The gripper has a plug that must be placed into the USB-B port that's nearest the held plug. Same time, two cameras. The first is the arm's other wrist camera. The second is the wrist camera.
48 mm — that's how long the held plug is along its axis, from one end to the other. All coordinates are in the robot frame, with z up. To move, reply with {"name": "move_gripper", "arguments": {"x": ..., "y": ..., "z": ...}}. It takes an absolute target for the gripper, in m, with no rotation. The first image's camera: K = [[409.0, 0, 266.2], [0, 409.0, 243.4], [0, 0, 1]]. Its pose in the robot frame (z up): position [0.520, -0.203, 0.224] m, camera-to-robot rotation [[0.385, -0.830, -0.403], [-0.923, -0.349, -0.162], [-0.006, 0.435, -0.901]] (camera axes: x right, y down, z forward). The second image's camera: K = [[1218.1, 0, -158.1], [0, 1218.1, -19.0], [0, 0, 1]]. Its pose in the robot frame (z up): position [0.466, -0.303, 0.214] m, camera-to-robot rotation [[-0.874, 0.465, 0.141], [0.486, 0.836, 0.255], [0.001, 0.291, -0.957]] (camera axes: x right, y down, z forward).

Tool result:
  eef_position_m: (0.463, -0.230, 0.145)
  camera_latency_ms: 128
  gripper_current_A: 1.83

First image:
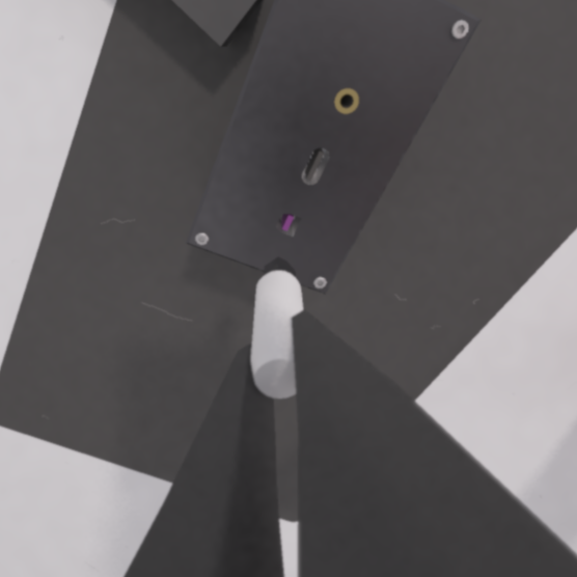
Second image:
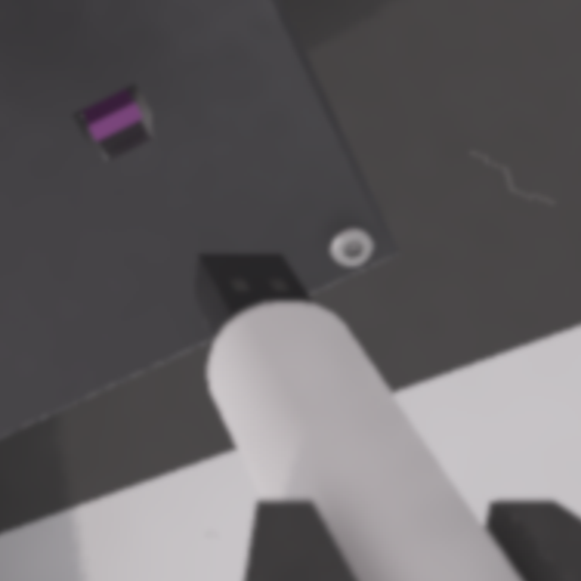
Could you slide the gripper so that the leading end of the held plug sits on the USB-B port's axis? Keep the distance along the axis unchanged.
{"name": "move_gripper", "arguments": {"x": 0.466, "y": -0.234, "z": 0.145}}
